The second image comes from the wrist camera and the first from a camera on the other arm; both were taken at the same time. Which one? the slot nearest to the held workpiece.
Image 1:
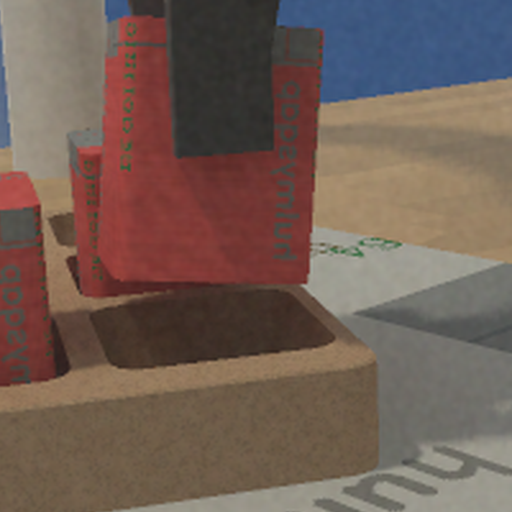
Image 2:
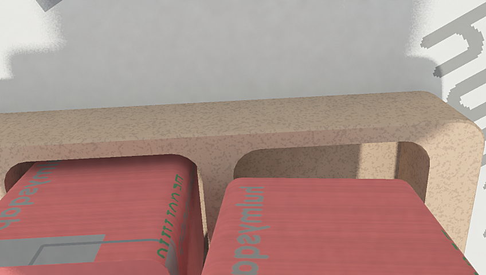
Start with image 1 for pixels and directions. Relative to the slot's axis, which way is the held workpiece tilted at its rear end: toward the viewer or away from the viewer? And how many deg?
away, 7 degrees
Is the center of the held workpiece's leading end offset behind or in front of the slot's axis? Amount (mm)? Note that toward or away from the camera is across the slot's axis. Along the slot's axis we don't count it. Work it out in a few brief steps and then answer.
Image 1: leading end at (198, 268), slot at (207, 325)
Image 2: leading end at (315, 260), slot at (329, 229)
Let g be the gap along the axis, d the offset away from image 1's camera, and s the offset to the right in image 1
s ≈ -1.4 mm
In image 1 it looks 15.1 mm out along the axis: 0.96 g + 0.29 d = 15.1
In image 2 it looks -6.4 mm across the axis (right is positive): -0.88 d + 0.47 s = -6.4
Solving: g = 13.8 mm, d = 6.5 mm
=> behind, 6.5 mm
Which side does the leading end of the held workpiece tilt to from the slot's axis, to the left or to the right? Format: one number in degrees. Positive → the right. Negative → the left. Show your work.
Leading end at (198, 268)
20 mm back along its center line: (202, 191)
If it were straight, that would be at (193, 193)
The difference has a component of 8.4 px to the right
At about 3.87 px/mm, that's 8.4 / 3.87 = 2.2 mm
Its rear end leans asin(2.2 / 20) = 6° that way, so its leading end points to the left
=> -6
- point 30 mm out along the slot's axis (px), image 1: (200, 212)
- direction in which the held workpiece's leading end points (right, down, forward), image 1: [-0.06, 0.99, 0.12]
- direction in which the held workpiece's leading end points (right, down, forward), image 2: [0.08, -0.28, 0.96]
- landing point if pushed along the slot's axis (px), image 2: (307, 231)
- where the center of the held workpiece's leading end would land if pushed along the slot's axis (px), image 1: (201, 318)
